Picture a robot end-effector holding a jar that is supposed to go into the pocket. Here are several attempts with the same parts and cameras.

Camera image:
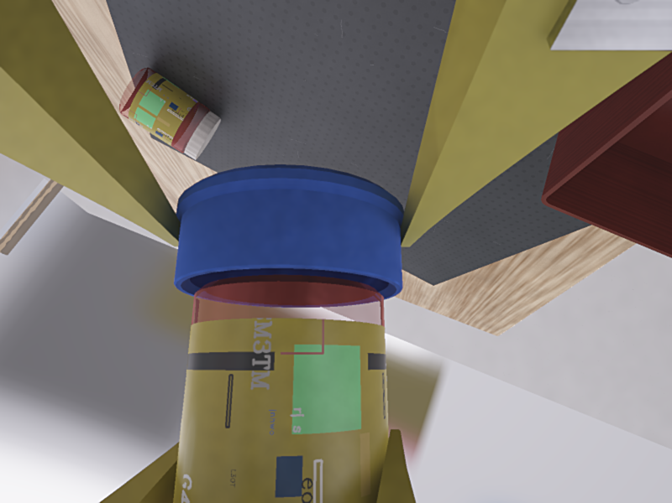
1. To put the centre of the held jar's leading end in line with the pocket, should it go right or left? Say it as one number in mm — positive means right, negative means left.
0
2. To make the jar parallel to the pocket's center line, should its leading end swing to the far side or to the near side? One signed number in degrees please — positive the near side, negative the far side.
0
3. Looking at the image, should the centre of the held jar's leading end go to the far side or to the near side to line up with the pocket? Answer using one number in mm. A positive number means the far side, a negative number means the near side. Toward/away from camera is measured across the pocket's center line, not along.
0

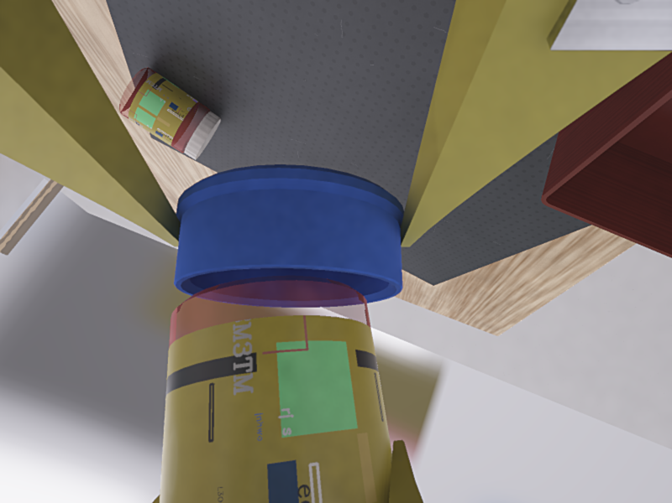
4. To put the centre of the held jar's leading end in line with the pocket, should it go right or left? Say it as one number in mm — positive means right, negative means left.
+5
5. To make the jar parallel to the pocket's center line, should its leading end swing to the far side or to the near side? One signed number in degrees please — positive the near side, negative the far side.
+11
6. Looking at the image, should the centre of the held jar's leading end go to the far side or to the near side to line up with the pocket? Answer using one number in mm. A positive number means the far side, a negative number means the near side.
+1

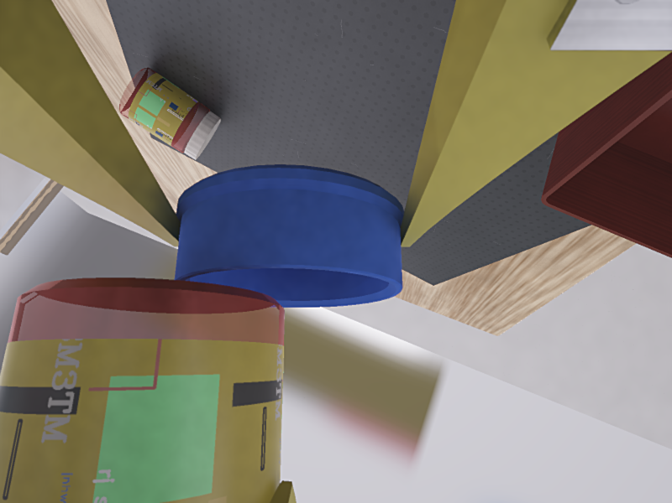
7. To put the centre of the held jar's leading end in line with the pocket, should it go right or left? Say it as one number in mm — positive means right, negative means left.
+30
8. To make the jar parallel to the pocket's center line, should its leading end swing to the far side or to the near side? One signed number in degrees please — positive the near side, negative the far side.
0
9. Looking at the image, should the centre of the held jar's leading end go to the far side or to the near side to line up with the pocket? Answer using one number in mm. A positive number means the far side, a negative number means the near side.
+17

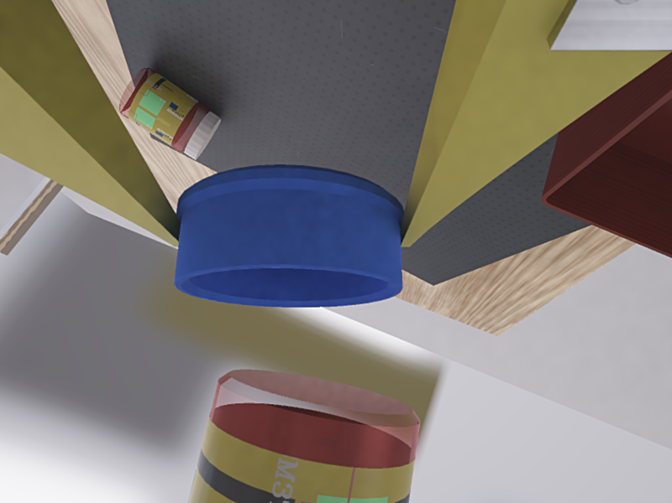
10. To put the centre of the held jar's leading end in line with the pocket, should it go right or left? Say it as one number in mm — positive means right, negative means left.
-8
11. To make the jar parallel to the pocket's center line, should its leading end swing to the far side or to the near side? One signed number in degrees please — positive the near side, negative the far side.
-5
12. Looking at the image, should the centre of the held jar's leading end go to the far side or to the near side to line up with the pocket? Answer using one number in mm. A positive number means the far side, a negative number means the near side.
+3
